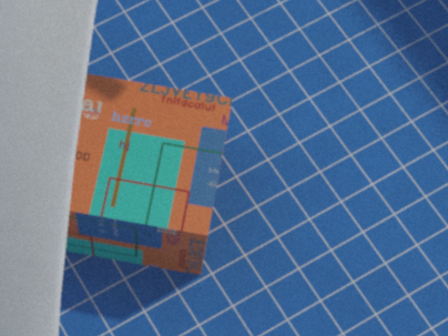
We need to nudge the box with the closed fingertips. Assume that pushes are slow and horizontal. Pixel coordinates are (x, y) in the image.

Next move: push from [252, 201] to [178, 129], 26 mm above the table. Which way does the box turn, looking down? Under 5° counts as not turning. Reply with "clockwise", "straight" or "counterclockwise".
counterclockwise
